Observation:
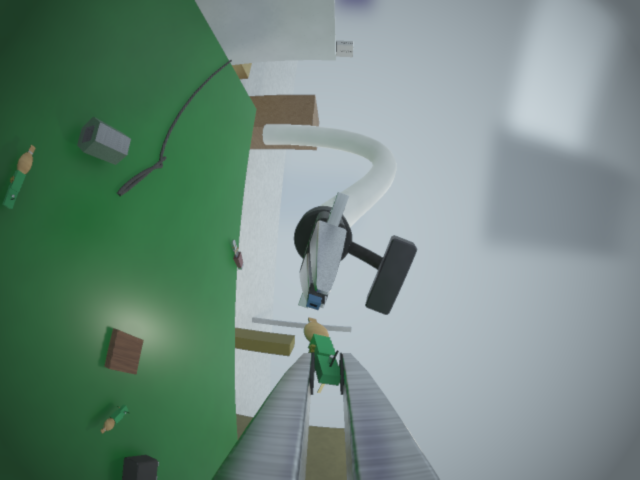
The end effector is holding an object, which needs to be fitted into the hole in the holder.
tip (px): x=311, y=318
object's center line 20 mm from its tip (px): x=319, y=342
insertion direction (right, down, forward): [0.03, -0.24, 0.97]
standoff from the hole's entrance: 14.2 mm
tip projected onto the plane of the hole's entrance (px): x=313, y=305
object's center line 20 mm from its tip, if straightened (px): x=309, y=343
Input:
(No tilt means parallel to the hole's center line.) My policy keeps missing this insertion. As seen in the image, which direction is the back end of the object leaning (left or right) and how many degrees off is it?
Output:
Right, 11 degrees
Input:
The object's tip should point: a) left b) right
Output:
b
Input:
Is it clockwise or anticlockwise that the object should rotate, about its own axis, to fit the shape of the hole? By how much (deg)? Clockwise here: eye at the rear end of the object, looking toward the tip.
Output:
Unclear from this view: somewhere between 18° clockwise and 17° anticlockwise. A closer look or another angle would help.
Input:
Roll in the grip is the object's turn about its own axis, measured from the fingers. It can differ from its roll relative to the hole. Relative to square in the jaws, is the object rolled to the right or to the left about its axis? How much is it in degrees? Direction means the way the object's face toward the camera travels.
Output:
Hard to tell from this view: probably between 2° right and 37° right. I'd look again from closer, or from another side.
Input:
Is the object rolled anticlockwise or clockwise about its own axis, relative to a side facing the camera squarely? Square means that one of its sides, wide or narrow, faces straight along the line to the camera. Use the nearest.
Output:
clockwise
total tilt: 11°
